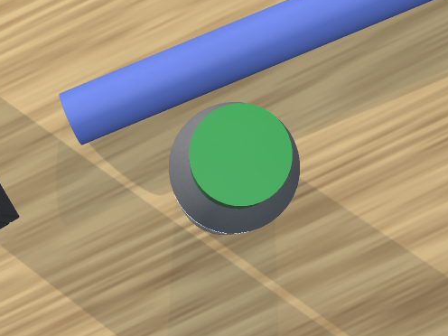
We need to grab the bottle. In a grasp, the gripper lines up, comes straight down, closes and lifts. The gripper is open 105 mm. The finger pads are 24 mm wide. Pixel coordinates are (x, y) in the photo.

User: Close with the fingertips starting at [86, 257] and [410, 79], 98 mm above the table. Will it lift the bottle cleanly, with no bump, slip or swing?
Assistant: Yes.
